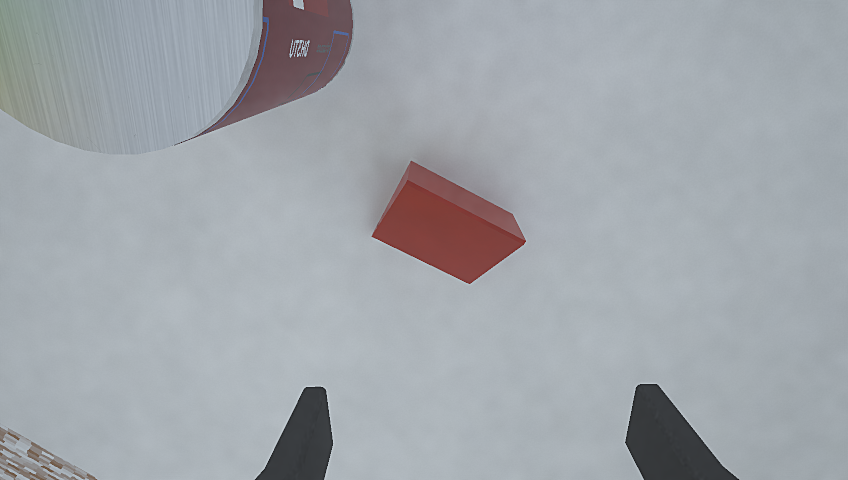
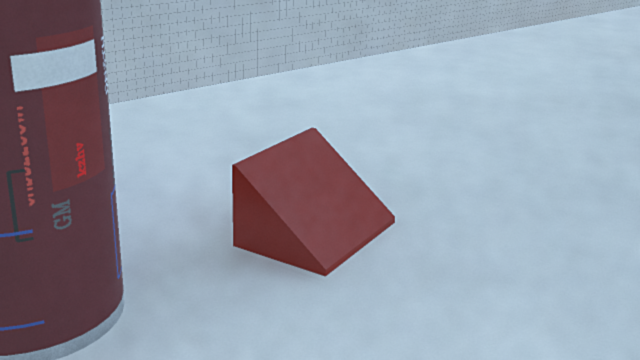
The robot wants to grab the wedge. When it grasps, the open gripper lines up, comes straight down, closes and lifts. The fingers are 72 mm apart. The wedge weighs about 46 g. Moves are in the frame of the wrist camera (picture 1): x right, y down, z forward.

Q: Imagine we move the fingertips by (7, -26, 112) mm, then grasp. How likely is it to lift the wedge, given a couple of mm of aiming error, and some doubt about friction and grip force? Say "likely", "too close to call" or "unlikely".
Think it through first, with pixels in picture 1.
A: Open fingertips: (392, 273) and (540, 271)
Their height above the table: 20 mm
Way in: clear.
The fingers overlap it by 4 mm from their tips.
They meet a corner or a slope.
That's too steep for friction to hold.
Answer: unlikely
